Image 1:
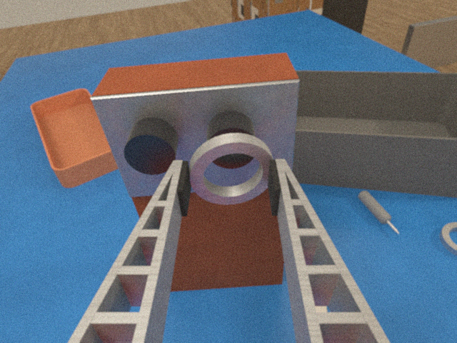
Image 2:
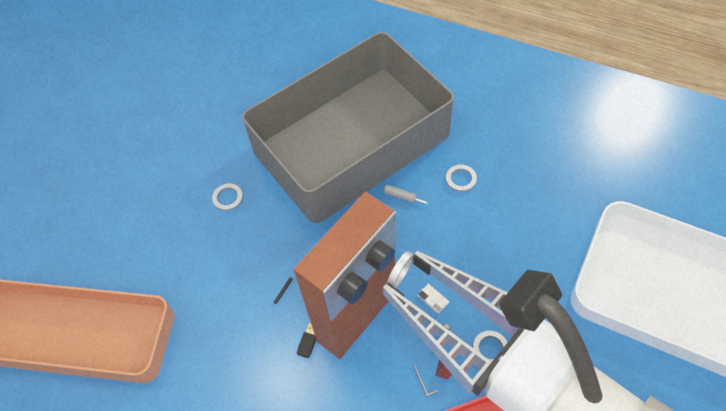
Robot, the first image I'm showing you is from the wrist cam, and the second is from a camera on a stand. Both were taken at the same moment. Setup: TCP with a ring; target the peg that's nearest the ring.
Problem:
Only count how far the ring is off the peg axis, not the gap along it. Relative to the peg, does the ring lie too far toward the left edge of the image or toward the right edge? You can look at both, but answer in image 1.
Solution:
It lies too far toward the left edge.

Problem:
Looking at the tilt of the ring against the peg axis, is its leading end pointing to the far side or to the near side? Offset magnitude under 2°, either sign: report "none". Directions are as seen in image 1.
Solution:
near side

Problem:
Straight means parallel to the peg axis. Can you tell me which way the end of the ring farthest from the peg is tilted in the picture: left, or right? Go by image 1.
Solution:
Right

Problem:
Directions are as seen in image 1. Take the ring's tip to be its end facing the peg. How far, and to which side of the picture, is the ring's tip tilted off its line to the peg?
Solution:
5.7° to the left

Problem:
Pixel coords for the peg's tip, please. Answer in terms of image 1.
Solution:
(231,149)

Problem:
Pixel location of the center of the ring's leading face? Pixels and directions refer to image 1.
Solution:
(231,166)

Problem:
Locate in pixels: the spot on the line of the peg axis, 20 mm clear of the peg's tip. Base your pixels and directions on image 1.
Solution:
(233,176)

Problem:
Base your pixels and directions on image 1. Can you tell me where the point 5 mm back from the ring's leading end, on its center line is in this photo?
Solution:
(232,173)

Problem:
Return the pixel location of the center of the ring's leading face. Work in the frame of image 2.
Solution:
(397,269)

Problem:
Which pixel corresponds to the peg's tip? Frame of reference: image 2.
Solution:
(386,260)

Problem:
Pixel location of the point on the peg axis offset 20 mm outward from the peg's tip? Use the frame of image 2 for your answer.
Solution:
(404,272)

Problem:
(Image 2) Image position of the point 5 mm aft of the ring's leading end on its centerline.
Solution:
(402,271)

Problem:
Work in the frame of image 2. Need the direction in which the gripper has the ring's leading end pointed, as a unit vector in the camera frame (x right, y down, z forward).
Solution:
[-0.83, -0.48, 0.27]

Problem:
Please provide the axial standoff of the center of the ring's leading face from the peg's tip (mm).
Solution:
12.6 mm

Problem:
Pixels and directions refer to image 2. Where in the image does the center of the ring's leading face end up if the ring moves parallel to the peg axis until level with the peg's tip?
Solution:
(386,261)

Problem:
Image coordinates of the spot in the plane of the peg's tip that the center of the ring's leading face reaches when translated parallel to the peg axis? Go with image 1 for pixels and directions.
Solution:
(229,149)
